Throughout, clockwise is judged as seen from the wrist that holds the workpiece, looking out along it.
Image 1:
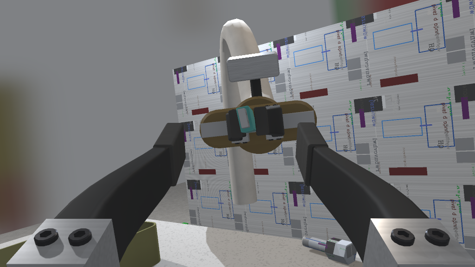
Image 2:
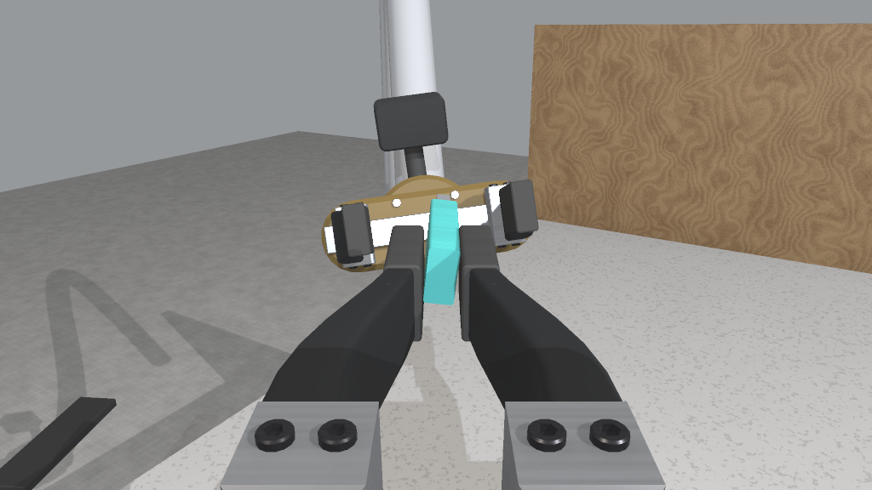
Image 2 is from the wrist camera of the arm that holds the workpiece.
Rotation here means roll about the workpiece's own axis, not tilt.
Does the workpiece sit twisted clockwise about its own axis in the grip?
Yes
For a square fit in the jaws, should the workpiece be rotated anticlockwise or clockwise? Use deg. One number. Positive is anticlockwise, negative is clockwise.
6
